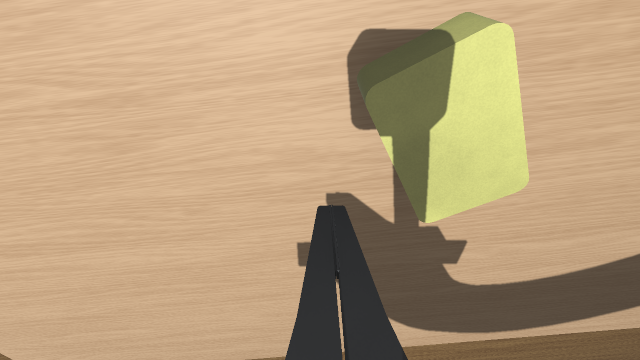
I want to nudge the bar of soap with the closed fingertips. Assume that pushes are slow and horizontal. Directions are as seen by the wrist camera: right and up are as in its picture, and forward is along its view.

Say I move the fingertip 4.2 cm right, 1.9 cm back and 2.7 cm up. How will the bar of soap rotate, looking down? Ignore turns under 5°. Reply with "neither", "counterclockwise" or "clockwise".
neither

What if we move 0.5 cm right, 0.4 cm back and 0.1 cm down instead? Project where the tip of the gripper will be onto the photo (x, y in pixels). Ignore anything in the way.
(340, 211)

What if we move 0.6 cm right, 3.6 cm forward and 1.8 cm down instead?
(337, 231)

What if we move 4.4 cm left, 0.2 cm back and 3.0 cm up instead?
(244, 150)
